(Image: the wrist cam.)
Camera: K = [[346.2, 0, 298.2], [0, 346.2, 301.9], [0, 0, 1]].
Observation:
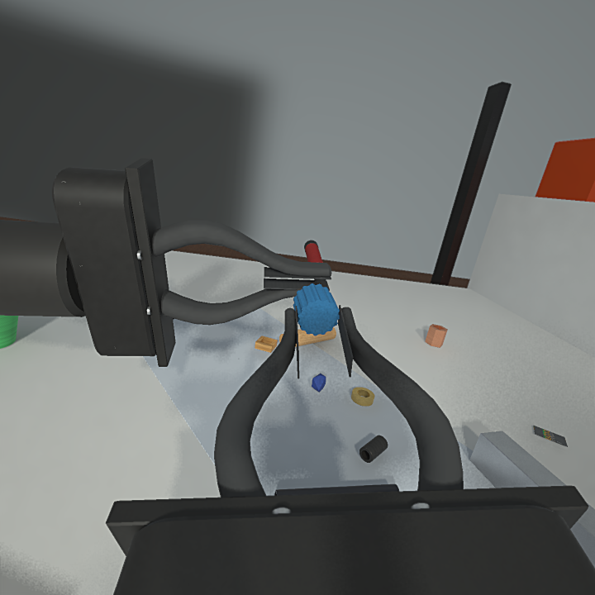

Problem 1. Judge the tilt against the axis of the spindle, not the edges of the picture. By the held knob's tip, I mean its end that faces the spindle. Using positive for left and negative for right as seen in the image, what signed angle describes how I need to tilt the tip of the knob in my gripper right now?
-5°
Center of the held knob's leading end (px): [312, 301]
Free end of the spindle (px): [323, 291]
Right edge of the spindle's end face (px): [329, 289]
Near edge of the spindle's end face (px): [322, 286]
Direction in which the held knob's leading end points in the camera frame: [-0.16, -0.51, 0.84]
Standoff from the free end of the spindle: 9.7 mm
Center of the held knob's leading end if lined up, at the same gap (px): [325, 300]
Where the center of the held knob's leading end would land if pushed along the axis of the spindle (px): [310, 292]
